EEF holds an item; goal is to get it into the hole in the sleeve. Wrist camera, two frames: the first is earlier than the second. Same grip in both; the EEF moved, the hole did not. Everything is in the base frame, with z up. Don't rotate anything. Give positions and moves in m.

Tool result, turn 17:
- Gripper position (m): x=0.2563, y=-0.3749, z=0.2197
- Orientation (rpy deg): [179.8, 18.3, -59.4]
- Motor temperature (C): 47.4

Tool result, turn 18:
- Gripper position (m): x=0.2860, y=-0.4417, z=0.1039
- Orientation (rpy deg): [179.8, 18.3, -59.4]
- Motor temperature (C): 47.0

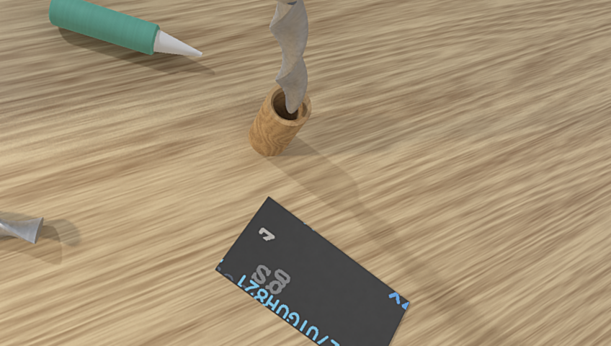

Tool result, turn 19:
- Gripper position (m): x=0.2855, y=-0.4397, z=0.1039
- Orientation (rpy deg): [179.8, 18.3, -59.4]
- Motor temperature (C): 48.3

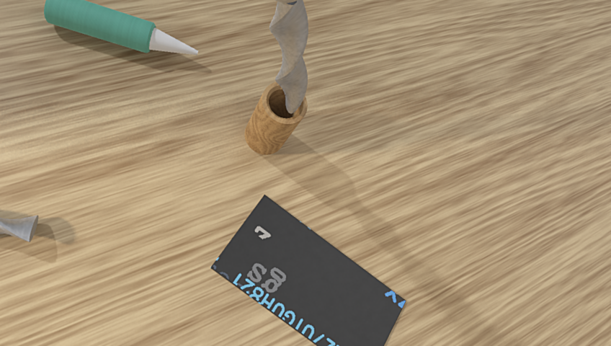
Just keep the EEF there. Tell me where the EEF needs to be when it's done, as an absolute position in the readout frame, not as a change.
x=0.2855, y=-0.4397, z=0.1039
